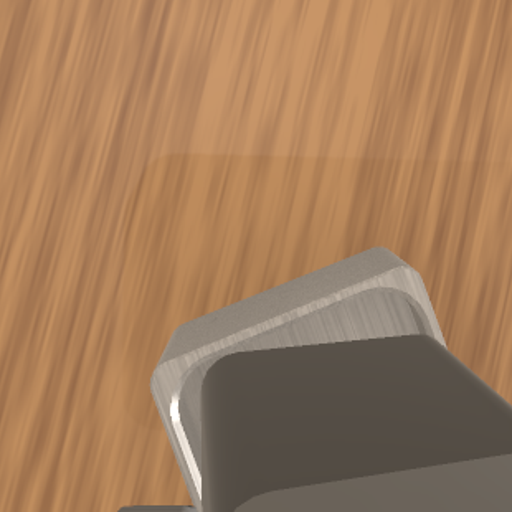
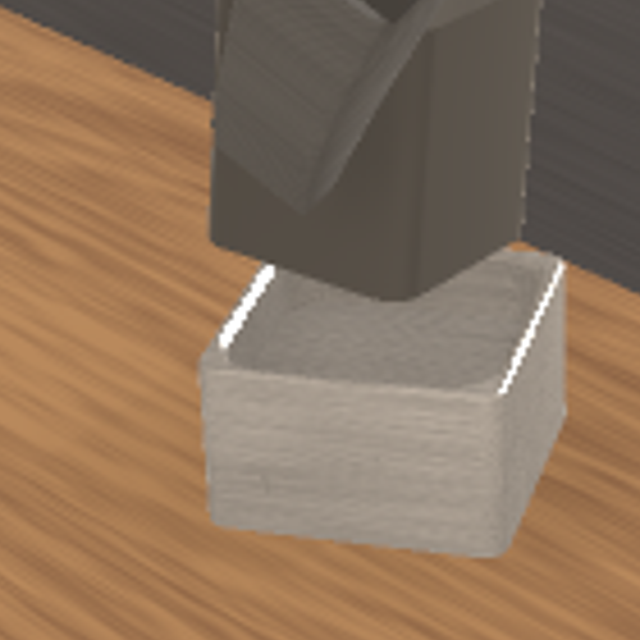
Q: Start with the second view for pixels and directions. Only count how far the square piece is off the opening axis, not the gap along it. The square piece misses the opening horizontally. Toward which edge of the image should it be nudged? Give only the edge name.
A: right
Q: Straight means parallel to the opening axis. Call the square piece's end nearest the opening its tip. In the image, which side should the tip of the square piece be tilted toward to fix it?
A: Right
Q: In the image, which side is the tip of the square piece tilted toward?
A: Left
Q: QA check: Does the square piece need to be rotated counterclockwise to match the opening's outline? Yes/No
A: Yes
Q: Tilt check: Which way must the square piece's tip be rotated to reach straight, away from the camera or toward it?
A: The tip must be rotated 3° away from the camera.
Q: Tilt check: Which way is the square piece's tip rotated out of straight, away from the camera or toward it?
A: The tip is rotated 3° toward the camera.
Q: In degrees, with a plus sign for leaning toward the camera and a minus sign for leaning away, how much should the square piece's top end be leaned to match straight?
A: +3°
